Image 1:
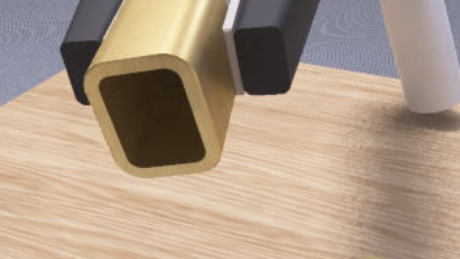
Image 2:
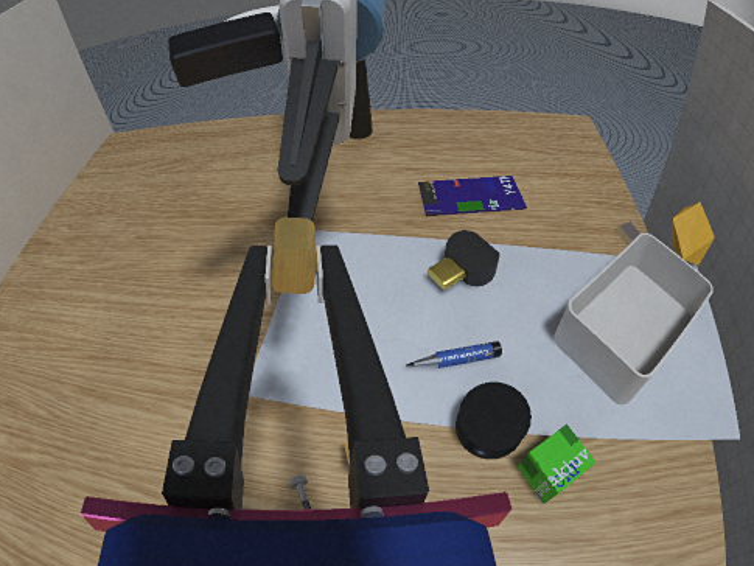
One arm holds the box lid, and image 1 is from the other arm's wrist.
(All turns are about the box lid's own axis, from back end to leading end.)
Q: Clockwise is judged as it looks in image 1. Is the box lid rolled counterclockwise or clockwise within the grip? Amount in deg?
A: 4.8° counterclockwise

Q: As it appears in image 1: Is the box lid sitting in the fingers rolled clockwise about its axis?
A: No
